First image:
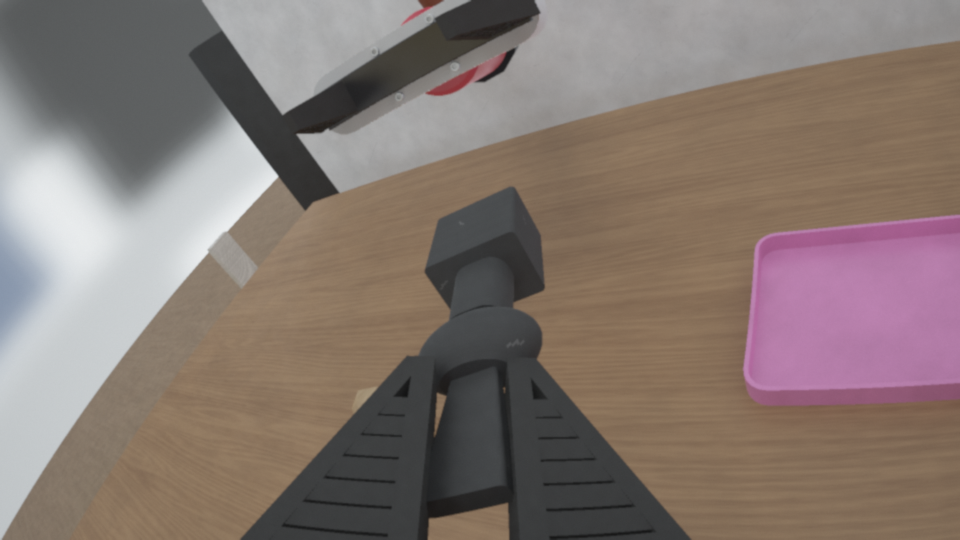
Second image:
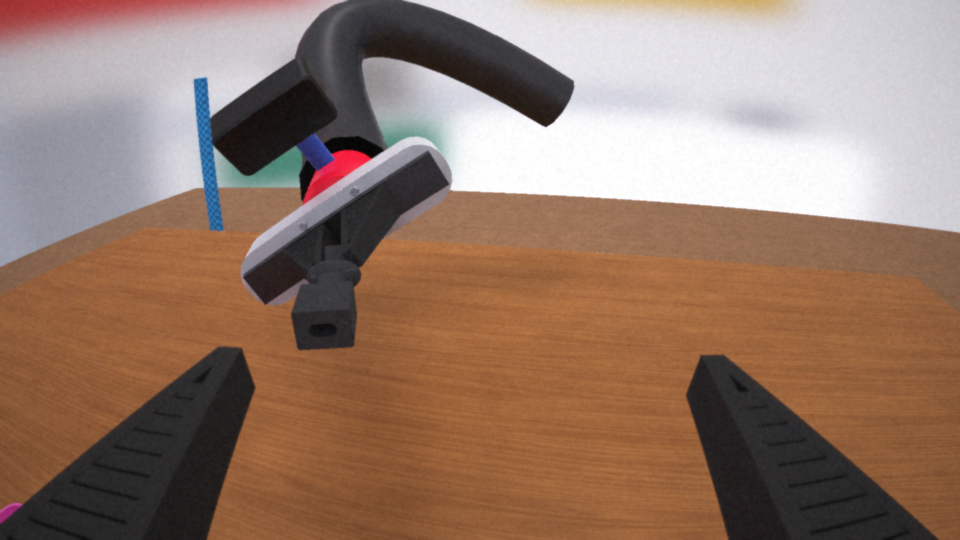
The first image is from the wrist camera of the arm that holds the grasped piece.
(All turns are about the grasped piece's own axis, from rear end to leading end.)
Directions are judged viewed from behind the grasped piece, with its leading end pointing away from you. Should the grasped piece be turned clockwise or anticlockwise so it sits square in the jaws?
clockwise
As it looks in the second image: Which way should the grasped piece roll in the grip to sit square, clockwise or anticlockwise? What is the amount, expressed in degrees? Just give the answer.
29° anticlockwise
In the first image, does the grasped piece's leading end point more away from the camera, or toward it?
away
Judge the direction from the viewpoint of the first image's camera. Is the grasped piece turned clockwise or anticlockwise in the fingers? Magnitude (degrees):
29° anticlockwise
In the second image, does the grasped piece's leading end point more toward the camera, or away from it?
toward
